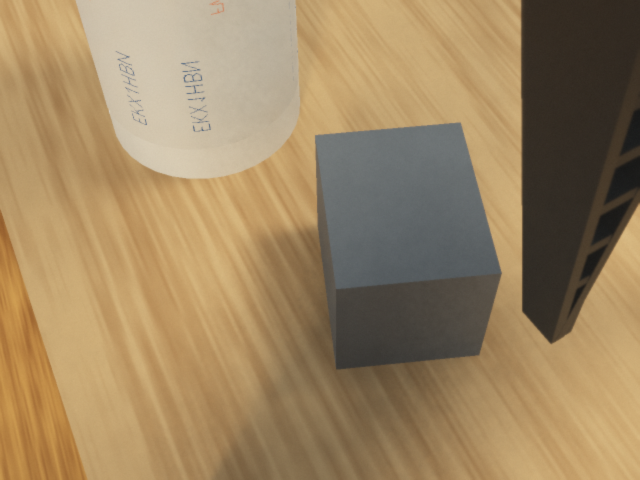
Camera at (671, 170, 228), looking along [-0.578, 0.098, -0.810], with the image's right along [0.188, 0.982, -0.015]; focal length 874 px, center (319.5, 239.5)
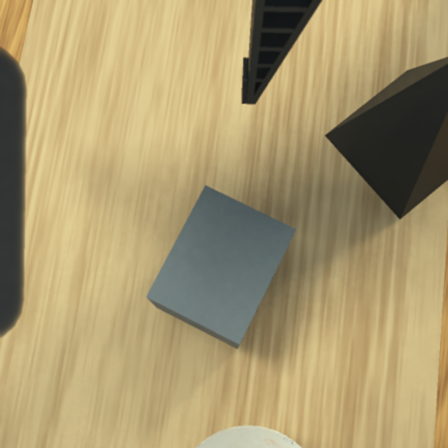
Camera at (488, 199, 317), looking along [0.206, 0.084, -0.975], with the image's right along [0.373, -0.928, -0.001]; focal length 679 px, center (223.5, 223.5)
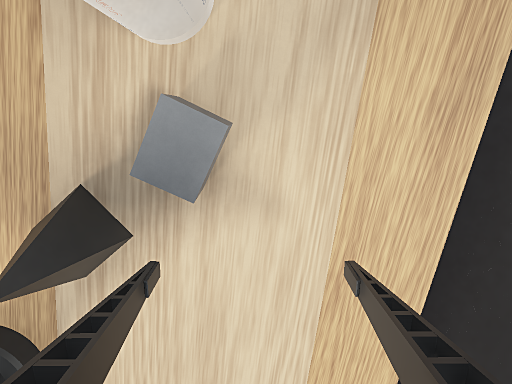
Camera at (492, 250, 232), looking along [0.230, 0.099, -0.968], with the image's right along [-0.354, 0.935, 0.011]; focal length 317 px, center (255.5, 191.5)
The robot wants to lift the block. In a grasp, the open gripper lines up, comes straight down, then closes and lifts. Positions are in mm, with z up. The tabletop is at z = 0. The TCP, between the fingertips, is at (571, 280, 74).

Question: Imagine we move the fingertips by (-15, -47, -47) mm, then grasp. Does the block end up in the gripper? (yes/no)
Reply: no
